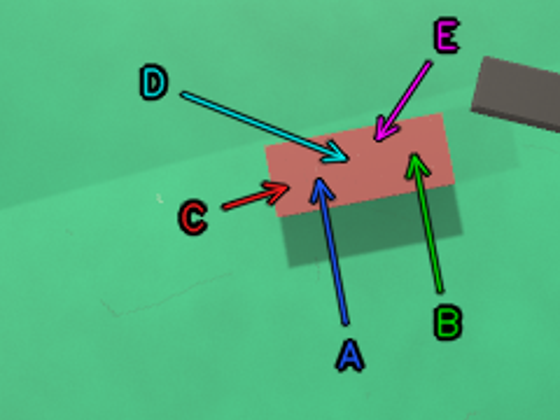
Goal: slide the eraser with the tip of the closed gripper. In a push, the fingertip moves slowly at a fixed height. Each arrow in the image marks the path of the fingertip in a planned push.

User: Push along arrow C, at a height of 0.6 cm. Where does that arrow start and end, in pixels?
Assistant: From (224, 207) to (285, 187)

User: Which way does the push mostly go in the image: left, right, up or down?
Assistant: right

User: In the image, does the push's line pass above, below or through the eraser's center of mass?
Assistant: Through it

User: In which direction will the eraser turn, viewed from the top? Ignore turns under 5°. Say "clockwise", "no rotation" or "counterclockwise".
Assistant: no rotation
